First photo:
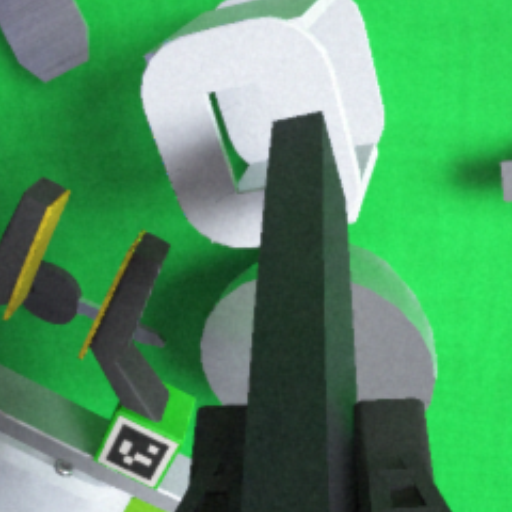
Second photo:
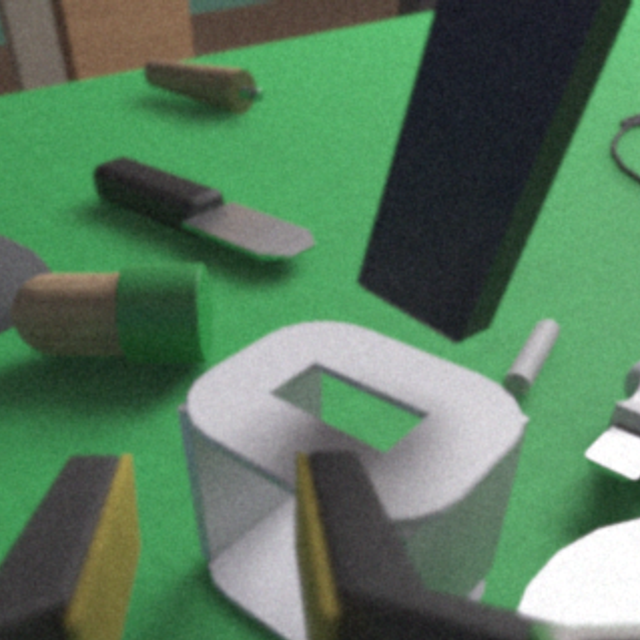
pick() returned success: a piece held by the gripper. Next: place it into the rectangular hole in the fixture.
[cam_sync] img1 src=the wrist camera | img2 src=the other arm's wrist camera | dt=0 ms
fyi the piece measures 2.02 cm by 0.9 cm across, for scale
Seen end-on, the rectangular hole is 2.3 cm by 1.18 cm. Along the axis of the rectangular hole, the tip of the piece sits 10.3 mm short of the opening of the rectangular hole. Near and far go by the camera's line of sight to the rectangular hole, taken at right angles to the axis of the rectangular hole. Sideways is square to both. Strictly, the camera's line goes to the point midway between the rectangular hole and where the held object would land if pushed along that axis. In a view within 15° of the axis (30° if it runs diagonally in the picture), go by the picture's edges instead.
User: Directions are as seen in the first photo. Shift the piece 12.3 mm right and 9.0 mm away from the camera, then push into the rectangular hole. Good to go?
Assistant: Not yet. That move goes the wrong way. Tilt the piece's tail end 13° left, pivoting on its tip. Move the piece 12.3 mm left and 9.0 mm away from the camera. Then push it straight in.
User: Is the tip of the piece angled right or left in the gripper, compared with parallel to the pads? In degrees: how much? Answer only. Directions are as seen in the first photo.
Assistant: 0°
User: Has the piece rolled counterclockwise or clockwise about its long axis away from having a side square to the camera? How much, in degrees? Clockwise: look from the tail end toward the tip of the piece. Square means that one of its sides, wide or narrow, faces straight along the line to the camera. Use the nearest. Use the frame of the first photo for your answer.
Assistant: Counterclockwise, 14°
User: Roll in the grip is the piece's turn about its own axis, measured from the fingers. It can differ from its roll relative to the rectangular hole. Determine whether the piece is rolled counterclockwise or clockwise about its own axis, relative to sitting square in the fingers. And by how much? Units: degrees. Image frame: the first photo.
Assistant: Counterclockwise, 12°
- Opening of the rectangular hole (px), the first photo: (247, 140)
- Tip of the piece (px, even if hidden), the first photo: (310, 159)
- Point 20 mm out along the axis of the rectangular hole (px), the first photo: (216, 184)
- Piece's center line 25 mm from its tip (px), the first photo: (309, 242)
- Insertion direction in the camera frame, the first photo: [0.13, -0.66, 0.74]
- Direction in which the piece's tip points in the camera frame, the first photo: [-0.07, -0.75, 0.66]
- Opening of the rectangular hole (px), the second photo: (347, 403)
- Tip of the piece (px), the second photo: (419, 311)
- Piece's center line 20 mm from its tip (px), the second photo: (465, 184)
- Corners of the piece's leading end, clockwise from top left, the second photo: (364, 290), (388, 281), (476, 333), (454, 344)
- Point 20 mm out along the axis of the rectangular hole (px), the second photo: (351, 286)
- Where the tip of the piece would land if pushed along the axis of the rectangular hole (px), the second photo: (413, 366)
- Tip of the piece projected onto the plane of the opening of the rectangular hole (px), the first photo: (321, 137)
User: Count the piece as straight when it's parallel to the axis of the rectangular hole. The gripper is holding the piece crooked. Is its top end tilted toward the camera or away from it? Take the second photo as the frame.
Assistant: away
